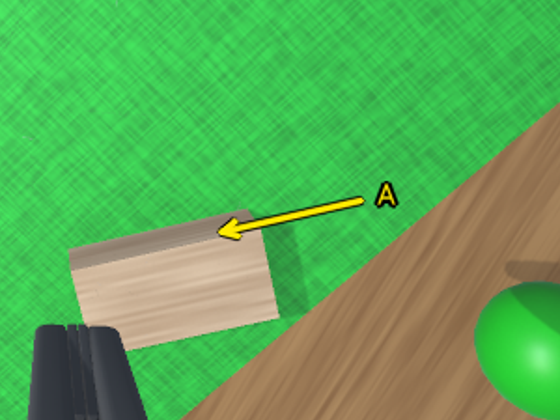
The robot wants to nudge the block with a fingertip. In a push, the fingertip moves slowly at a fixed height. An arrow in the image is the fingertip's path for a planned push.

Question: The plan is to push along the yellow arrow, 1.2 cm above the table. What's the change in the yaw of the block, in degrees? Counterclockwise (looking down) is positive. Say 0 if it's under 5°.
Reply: 13
